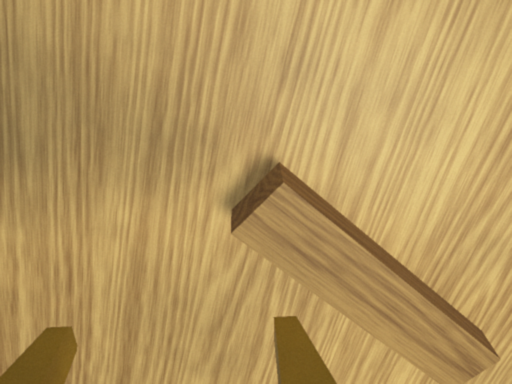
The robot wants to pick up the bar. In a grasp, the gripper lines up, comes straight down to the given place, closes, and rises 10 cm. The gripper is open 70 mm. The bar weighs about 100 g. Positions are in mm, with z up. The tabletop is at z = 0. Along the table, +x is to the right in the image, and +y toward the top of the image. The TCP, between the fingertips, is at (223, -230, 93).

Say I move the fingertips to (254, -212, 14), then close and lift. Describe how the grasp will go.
It slips out as the fingers close.

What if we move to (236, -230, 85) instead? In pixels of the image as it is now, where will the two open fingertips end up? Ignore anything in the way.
(117, 318) and (306, 309)

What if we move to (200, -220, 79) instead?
(19, 289) and (211, 280)

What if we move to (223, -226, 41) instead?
(111, 242) and (265, 235)

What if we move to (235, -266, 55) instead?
(142, 329) and (291, 322)
